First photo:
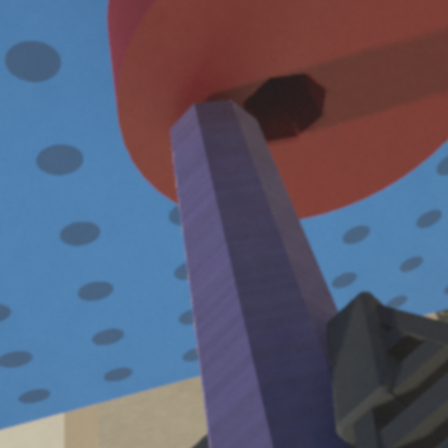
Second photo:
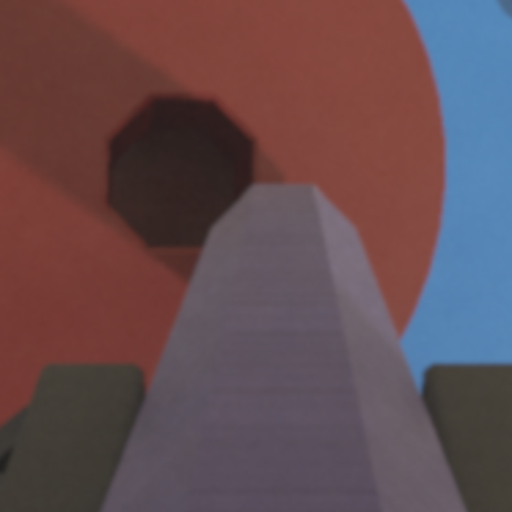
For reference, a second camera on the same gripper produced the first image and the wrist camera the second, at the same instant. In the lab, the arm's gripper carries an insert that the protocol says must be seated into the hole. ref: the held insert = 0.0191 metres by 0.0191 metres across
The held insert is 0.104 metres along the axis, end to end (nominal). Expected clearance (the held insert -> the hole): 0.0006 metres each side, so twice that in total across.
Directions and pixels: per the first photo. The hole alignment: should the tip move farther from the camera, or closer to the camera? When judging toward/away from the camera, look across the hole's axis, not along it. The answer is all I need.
Farther

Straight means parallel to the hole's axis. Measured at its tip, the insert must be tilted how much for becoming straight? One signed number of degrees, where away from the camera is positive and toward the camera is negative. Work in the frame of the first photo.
-15°
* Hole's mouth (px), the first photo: (285, 111)
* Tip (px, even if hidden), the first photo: (214, 137)
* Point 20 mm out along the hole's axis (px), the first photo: (312, 171)
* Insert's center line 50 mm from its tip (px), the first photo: (257, 298)
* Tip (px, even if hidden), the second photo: (283, 257)
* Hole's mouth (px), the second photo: (181, 170)
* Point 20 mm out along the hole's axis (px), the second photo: (188, 151)
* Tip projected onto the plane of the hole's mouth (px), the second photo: (279, 258)
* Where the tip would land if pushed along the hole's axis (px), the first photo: (211, 126)

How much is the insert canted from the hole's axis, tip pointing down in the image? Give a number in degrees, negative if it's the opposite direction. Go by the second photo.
-13

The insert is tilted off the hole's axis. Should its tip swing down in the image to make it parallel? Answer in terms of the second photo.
Yes
